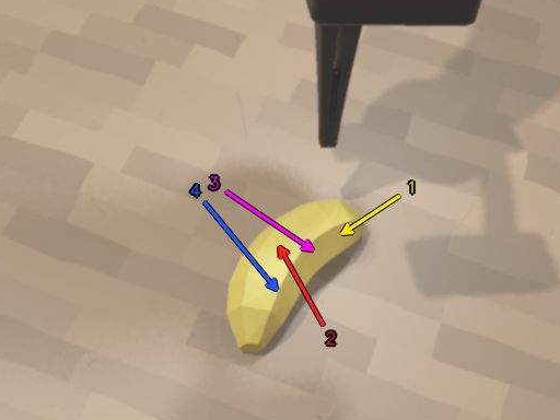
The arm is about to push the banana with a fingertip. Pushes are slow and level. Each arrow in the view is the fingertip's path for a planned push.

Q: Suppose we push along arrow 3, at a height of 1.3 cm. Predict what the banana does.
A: It slides, and turns clockwise by about 30° (seen from above).
